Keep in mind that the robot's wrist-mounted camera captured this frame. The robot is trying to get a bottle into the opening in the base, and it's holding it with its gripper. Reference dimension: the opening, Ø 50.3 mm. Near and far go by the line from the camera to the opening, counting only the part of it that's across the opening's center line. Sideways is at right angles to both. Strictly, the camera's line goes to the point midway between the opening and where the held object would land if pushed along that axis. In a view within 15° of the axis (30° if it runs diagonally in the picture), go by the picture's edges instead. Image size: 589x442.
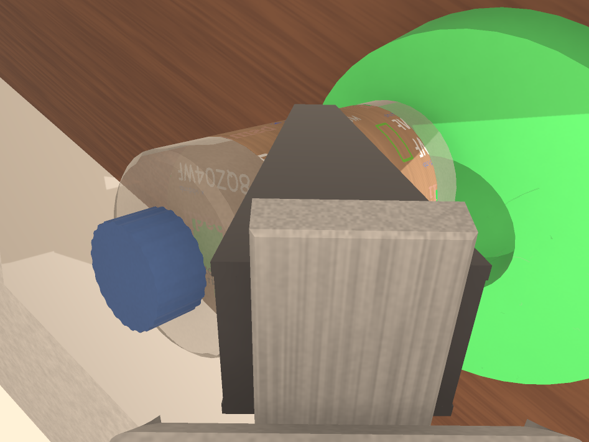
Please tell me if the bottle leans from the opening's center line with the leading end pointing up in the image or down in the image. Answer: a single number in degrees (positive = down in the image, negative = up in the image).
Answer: +10
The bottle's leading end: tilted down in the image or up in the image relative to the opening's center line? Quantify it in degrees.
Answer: 10 degrees down
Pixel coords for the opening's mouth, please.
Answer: [438, 226]
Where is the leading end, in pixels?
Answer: [389, 176]
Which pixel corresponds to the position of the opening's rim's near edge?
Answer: [489, 184]
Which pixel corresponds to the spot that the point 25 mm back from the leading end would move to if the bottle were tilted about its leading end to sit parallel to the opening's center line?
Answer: [346, 211]
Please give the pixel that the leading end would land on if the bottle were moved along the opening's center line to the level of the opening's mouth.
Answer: [401, 166]
